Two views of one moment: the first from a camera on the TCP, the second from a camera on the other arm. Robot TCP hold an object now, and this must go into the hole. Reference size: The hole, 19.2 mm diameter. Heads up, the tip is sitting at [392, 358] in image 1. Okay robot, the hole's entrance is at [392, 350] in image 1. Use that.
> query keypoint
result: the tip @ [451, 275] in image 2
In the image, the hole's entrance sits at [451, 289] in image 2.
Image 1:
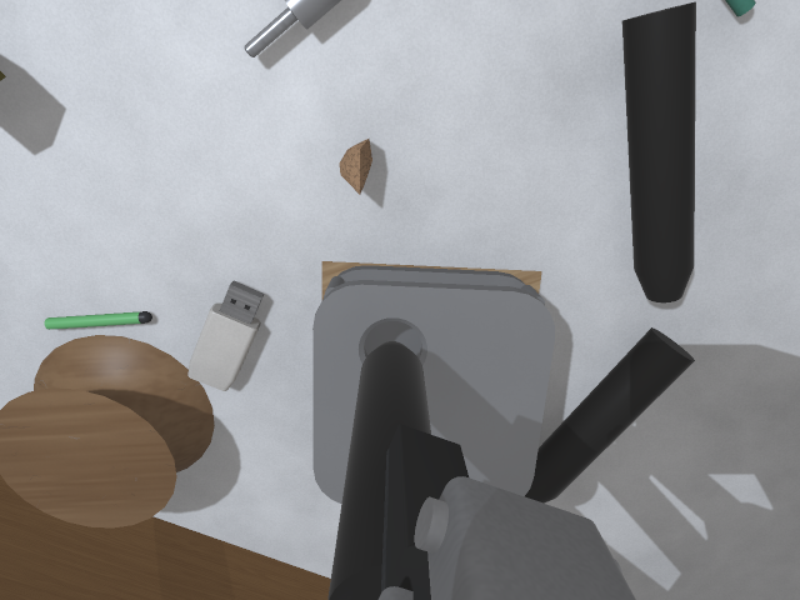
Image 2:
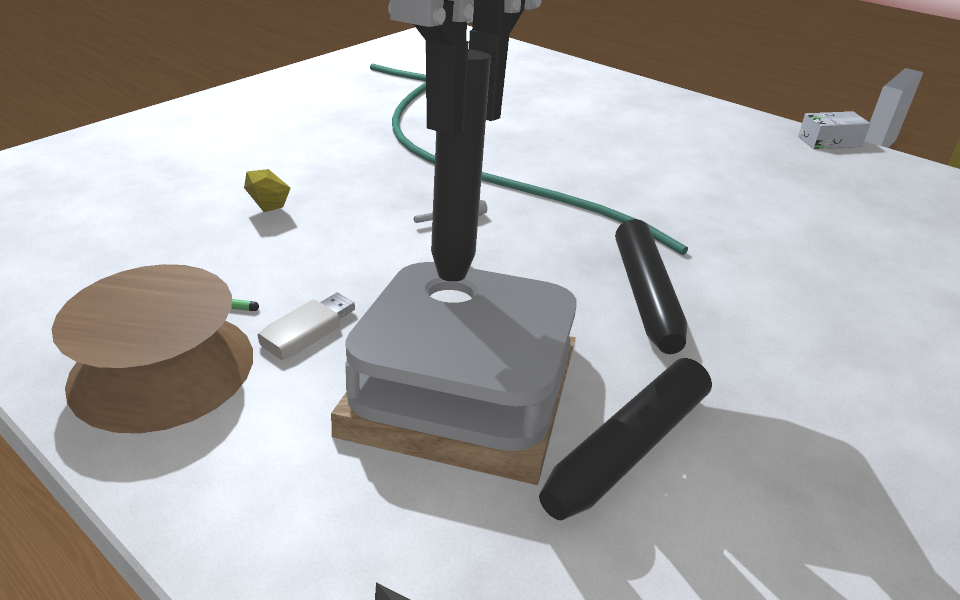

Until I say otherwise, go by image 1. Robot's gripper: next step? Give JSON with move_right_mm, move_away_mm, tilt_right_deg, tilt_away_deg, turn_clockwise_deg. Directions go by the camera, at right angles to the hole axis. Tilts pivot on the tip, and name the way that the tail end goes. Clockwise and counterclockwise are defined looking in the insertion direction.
{"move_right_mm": 0.1, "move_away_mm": 0.1, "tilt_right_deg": 0, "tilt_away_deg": 0, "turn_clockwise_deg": 0}
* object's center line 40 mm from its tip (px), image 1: [391, 427]
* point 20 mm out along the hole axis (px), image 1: [392, 377]
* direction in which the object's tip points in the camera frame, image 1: [-0.01, -0.30, 0.95]
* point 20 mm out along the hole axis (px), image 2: [453, 246]
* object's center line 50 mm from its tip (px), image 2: [458, 159]
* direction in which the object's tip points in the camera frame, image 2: [-0.07, 0.86, 0.50]
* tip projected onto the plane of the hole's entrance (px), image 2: [451, 289]
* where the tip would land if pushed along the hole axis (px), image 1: [392, 349]
